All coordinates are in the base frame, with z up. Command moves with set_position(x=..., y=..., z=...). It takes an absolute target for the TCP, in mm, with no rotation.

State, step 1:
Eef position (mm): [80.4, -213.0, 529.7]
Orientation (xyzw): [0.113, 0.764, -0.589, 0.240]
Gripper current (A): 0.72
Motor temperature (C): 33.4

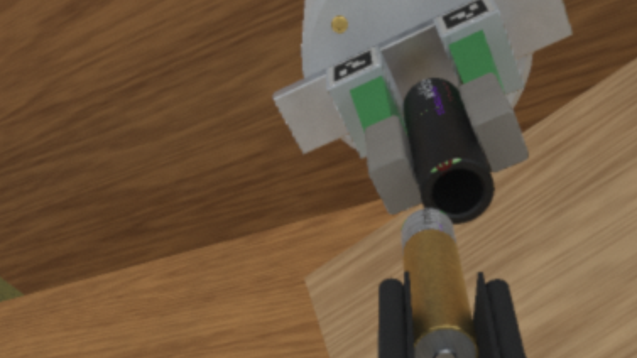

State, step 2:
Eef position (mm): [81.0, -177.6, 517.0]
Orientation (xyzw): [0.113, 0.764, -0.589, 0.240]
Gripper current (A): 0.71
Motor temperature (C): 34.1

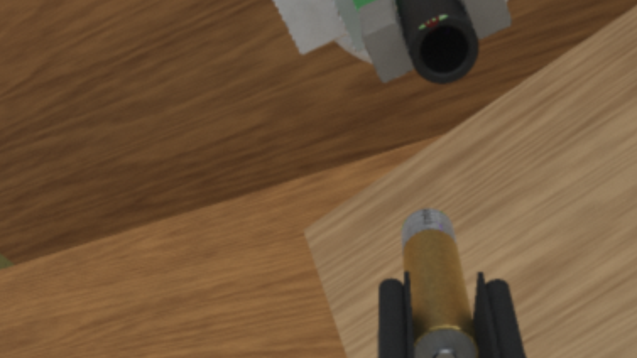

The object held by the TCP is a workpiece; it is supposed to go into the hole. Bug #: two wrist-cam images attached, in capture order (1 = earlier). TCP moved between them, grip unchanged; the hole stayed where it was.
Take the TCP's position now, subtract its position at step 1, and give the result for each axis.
[0.6, 35.4, -12.7]
